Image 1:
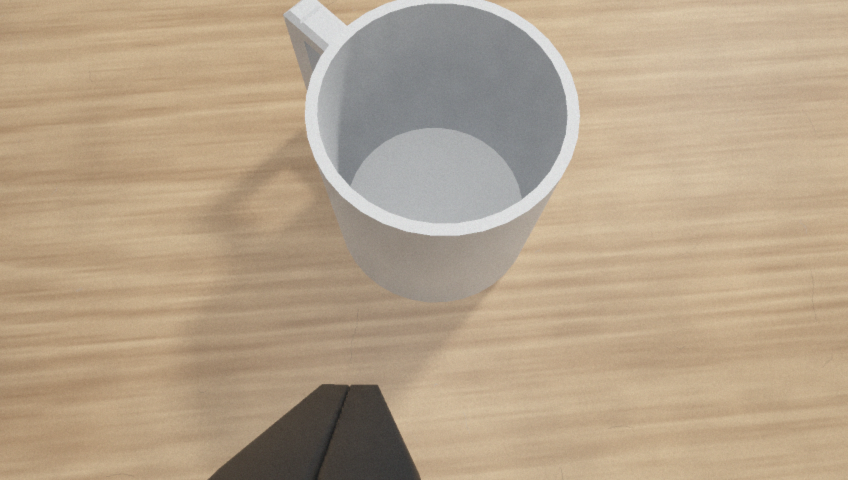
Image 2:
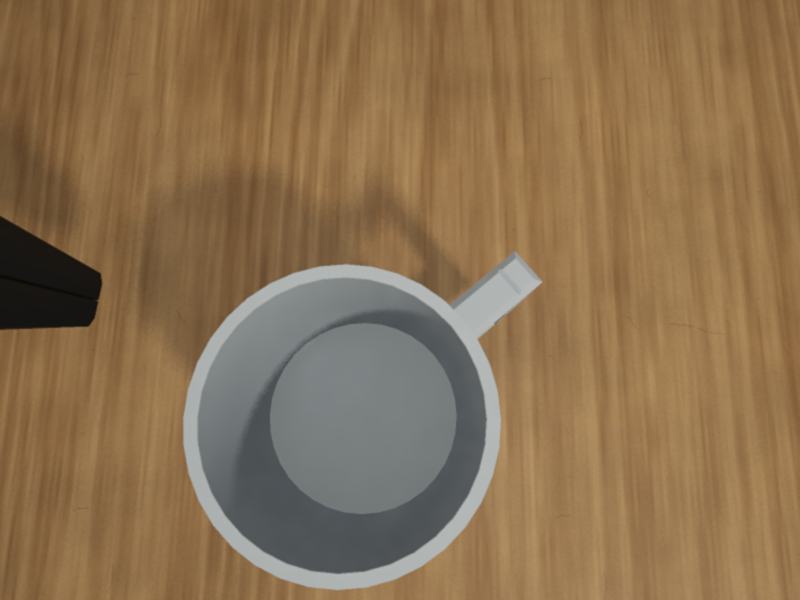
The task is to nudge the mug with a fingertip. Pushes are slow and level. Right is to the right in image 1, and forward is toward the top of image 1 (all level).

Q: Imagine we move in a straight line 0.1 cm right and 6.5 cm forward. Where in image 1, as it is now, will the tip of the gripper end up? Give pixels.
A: [362, 179]

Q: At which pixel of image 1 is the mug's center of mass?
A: [425, 164]

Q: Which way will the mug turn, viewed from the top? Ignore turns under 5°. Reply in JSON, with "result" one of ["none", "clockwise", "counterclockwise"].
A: {"result": "clockwise"}

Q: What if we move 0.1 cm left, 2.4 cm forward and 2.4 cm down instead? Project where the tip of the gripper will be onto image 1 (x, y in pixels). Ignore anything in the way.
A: [357, 323]

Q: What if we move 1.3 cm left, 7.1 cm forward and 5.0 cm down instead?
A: [336, 218]
